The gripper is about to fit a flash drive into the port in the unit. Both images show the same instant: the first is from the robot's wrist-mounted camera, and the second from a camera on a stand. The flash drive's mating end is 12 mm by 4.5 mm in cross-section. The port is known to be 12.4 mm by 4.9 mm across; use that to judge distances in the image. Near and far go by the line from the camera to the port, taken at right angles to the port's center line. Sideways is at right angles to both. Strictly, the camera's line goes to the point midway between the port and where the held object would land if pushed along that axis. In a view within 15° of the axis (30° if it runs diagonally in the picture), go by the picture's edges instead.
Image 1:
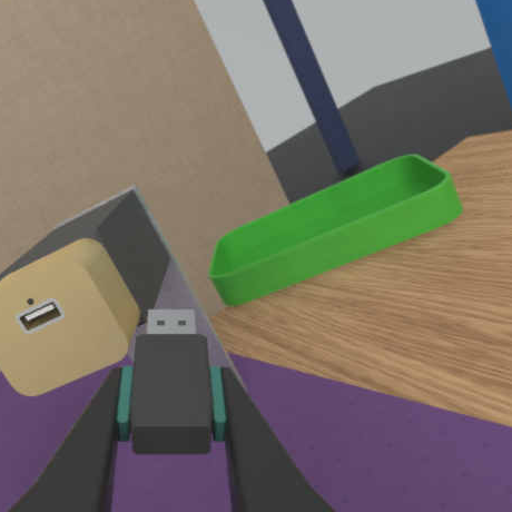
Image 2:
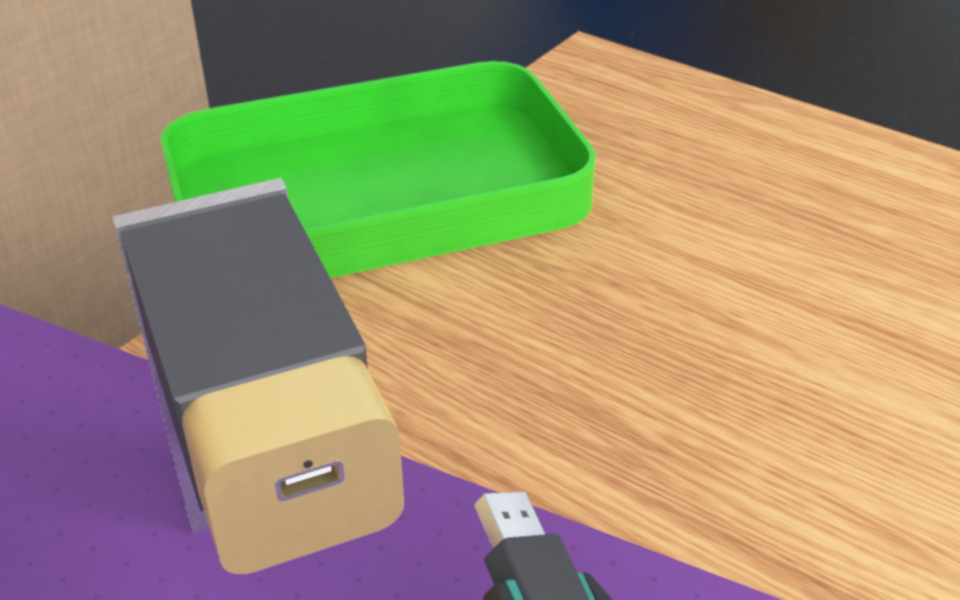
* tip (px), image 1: (171, 315)
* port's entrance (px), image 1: (40, 316)
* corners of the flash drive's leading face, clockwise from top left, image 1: (148, 308), (194, 308), (194, 322), (148, 322)
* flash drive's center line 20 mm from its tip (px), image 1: (171, 371)
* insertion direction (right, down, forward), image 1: [0.11, -0.30, 0.95]
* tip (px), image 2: (499, 497)
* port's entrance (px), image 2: (310, 480)
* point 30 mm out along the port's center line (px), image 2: (356, 591)
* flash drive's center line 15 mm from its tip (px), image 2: (526, 558)
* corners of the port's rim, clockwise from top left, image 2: (279, 481), (337, 463), (339, 479), (282, 497)
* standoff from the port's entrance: 10.3 mm
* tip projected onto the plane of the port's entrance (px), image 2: (481, 465)
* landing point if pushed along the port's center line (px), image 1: (175, 299)
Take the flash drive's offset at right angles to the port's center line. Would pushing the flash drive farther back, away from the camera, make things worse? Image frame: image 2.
Yes
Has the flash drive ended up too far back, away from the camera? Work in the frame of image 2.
Yes
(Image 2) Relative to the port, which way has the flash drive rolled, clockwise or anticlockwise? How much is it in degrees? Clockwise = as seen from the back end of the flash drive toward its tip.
clockwise, 29°
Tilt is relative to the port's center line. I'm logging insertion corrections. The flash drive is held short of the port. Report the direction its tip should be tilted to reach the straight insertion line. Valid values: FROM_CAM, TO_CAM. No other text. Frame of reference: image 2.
FROM_CAM
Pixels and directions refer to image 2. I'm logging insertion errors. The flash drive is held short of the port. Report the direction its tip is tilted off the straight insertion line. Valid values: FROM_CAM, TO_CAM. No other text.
TO_CAM
